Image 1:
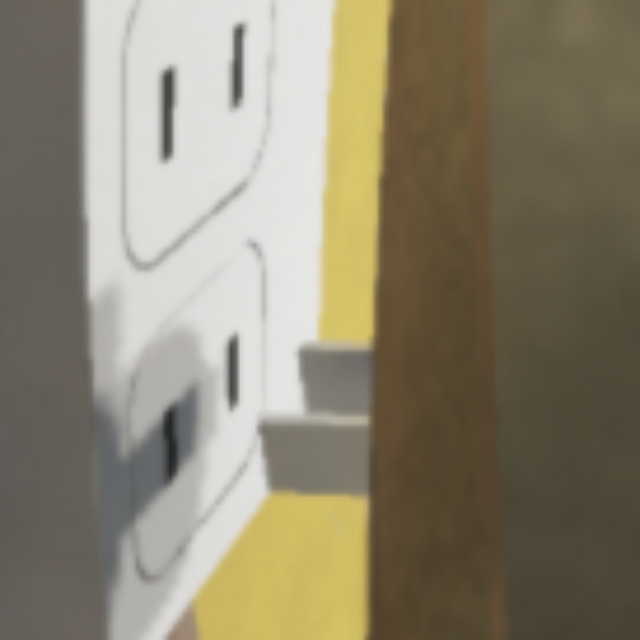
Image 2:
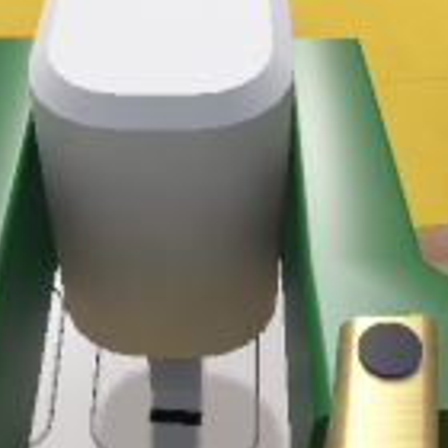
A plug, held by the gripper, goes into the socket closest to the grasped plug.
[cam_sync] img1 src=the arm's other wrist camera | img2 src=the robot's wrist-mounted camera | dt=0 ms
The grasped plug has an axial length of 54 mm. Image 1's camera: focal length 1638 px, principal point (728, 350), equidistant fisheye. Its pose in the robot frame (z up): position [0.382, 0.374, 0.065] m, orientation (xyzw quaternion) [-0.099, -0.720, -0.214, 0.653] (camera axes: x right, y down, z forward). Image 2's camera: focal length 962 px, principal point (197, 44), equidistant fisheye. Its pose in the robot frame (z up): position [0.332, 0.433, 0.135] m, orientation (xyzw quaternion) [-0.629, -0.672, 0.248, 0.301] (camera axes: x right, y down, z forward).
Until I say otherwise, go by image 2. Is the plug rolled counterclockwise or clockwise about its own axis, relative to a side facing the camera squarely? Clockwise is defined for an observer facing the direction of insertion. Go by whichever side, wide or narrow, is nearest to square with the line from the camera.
clockwise

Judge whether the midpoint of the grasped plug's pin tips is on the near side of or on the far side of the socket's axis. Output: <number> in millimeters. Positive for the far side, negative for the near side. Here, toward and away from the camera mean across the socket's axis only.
0.6

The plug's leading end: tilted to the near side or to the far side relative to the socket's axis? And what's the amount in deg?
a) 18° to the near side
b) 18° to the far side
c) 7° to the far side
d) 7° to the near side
d

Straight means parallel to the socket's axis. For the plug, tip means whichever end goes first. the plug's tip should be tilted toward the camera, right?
no
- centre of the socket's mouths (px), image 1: (202, 407)
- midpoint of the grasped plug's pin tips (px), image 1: (282, 413)
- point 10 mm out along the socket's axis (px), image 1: (316, 431)
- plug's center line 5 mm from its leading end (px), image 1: (342, 416)
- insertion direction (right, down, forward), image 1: [-0.98, -0.18, 0.06]
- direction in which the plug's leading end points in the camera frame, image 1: [-1.00, -0.03, -0.01]
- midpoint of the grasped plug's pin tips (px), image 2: (177, 346)
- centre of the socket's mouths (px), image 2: (177, 374)
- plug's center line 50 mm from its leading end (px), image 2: (164, 33)
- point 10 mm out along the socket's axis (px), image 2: (183, 340)
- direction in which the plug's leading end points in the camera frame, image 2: [0.01, 0.80, 0.60]
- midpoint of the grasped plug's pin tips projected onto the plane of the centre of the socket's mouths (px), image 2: (173, 369)
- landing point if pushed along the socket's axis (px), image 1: (205, 398)

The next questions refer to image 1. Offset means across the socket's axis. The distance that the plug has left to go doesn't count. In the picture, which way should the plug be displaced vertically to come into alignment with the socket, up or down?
Down

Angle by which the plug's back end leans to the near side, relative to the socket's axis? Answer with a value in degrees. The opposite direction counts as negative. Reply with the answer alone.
-3

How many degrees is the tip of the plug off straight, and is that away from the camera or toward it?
3°, toward the camera
